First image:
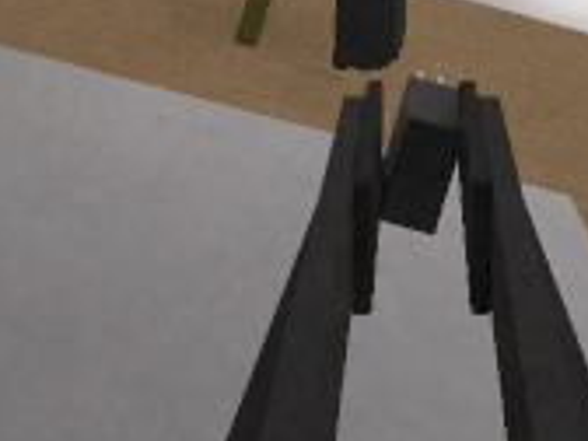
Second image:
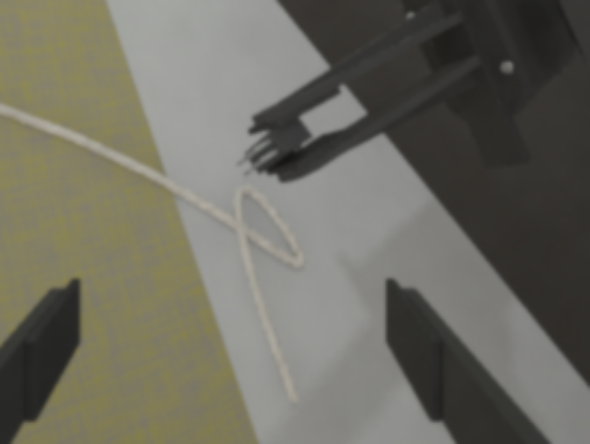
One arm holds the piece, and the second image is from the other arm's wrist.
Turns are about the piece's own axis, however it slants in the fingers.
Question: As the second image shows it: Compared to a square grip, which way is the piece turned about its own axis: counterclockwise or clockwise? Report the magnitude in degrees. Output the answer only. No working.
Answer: Counterclockwise, 16°
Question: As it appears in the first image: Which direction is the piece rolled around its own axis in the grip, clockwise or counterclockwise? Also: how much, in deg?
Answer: Clockwise, 16°
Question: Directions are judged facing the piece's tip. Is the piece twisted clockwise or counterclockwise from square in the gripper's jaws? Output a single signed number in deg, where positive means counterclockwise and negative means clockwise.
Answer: +16
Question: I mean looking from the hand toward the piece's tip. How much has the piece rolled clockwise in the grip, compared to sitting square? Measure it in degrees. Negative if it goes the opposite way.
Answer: +16
